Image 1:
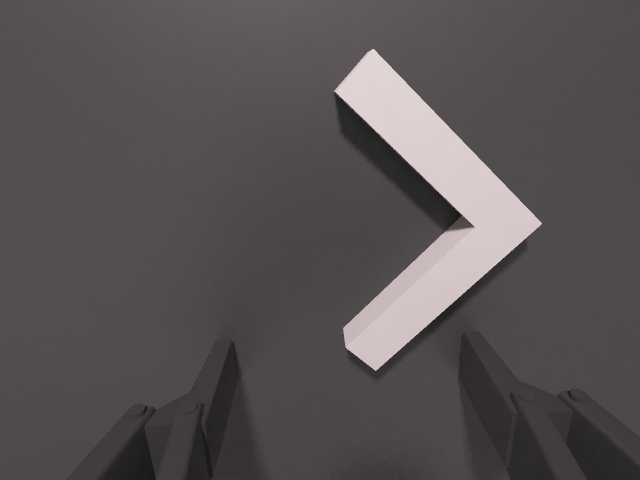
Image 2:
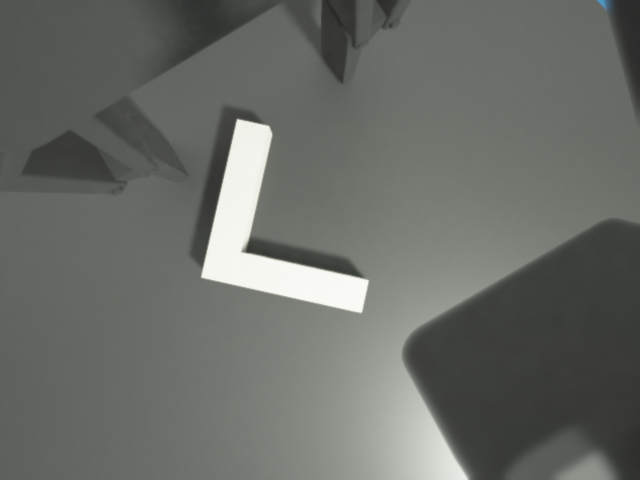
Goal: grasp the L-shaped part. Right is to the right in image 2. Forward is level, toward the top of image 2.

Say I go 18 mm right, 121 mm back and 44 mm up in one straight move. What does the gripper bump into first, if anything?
Nothing
